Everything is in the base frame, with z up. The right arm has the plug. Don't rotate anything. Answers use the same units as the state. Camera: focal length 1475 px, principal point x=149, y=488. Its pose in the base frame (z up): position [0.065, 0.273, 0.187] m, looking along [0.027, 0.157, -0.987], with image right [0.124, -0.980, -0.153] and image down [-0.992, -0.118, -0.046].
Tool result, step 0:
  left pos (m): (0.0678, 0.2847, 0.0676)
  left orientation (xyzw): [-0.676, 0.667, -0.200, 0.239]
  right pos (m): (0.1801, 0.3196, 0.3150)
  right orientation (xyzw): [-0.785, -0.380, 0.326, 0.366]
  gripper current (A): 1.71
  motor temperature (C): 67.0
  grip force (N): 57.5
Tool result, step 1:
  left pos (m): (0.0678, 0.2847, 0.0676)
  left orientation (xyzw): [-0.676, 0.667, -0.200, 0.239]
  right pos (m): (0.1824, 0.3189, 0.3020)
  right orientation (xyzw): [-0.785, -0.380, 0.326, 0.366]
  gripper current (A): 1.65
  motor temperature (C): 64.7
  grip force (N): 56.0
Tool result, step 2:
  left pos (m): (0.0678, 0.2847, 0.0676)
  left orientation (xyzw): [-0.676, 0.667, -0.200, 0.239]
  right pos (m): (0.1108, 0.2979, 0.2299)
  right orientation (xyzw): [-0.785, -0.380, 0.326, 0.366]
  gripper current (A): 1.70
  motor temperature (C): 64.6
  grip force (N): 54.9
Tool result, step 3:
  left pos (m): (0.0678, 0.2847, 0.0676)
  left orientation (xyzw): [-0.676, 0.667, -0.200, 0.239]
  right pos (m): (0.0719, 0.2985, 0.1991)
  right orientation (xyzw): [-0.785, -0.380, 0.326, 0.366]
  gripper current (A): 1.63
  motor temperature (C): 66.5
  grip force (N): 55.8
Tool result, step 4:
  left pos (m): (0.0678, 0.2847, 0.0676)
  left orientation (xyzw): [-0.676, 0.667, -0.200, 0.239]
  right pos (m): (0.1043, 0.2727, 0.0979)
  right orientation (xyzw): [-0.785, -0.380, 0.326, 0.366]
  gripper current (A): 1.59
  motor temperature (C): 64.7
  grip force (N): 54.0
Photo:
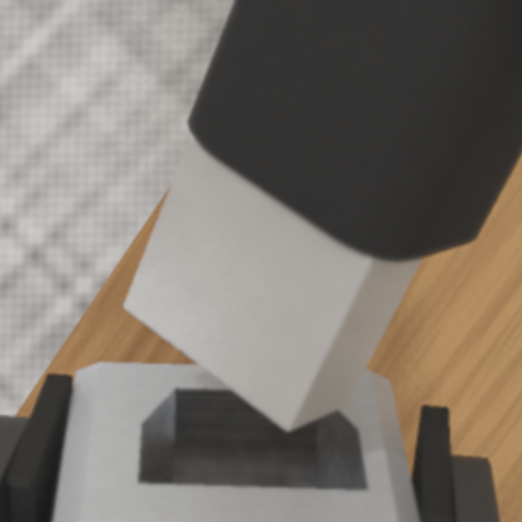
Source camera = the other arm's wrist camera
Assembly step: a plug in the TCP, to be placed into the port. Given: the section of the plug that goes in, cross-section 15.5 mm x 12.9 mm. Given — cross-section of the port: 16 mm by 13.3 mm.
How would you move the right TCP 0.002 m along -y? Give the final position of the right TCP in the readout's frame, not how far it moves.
(0.1043, 0.2707, 0.0979)
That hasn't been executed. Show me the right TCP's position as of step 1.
(0.1824, 0.3189, 0.3020)
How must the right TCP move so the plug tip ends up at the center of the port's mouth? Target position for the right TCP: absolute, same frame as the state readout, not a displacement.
(0.0983, 0.2723, 0.0971)
